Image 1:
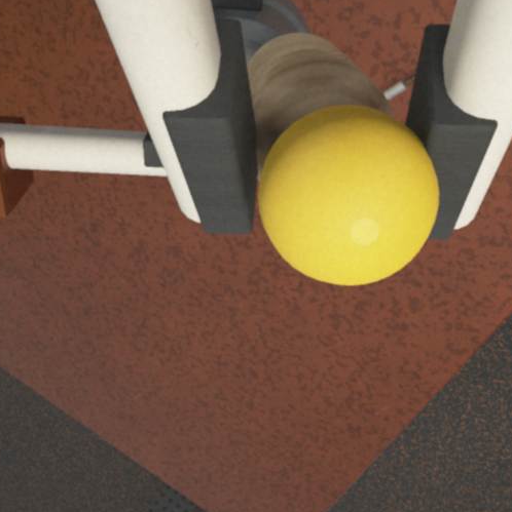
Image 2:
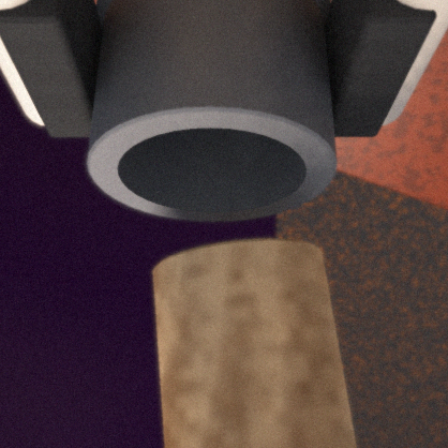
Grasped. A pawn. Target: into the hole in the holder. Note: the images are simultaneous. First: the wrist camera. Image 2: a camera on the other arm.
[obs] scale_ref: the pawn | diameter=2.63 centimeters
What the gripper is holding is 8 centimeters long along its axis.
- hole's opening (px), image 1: [237, 92]
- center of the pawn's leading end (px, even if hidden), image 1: [298, 91]
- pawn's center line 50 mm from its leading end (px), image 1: [328, 154]
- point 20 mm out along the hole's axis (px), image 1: [229, 121]
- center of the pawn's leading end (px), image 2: [237, 261]
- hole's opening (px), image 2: [212, 175]
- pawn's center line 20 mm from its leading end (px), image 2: [253, 399]
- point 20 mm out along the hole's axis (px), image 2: [210, 317]
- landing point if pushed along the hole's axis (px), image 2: [236, 216]
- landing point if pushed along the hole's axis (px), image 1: [298, 82]

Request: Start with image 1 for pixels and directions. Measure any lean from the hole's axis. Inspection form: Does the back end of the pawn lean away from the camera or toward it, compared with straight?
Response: The back end leans 7° toward the camera.

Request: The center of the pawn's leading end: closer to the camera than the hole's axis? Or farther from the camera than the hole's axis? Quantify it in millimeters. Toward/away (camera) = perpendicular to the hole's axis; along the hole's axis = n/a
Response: closer, 5.5 mm

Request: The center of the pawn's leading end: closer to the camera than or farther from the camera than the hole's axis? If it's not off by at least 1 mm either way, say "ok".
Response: closer

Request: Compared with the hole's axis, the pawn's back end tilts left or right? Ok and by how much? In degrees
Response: right, 5 degrees

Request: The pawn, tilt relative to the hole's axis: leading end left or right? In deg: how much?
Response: left, 5 degrees
